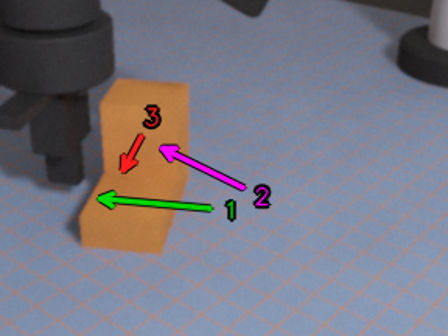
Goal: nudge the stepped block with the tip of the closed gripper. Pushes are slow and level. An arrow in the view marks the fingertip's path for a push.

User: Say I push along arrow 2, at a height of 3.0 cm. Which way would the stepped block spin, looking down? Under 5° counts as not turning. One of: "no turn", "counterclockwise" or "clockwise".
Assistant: counterclockwise
